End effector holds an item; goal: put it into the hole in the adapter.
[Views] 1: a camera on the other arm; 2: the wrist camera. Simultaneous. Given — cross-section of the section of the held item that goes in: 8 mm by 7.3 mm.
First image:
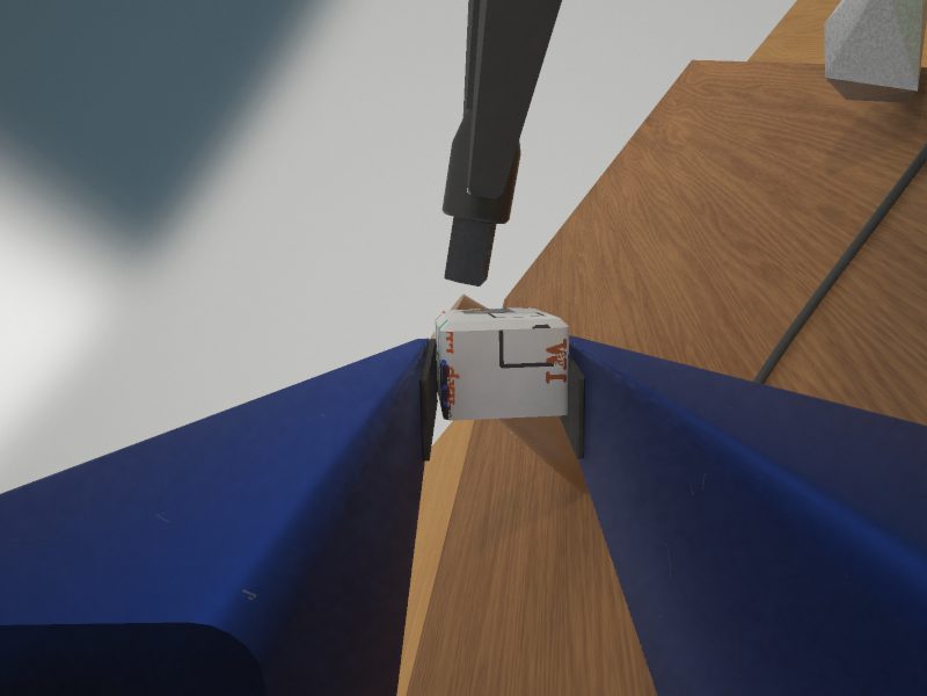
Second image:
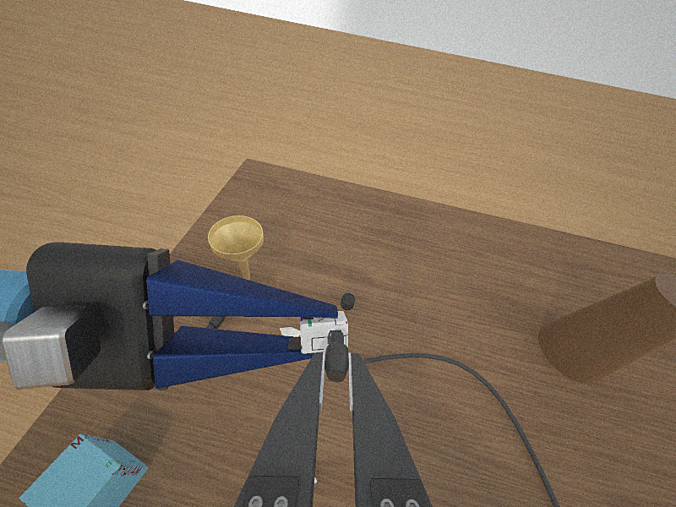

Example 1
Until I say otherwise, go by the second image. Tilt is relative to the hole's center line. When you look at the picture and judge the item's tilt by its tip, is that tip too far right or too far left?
The tip is too far right.

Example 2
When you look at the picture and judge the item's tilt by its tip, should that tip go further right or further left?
The tip should go further left.

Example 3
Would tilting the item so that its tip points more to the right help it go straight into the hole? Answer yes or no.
no

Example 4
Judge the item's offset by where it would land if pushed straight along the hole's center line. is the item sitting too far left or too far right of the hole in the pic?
too far right

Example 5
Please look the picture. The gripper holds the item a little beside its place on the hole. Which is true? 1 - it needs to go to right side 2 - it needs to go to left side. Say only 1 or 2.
2

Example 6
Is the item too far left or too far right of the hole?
right

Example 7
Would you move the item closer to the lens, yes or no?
No

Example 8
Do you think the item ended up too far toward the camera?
Yes

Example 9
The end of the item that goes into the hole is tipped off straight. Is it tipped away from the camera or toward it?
toward

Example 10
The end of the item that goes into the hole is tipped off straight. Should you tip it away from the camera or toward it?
away

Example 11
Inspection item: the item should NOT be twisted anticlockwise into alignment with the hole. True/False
False

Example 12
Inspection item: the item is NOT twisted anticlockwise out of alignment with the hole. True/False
True
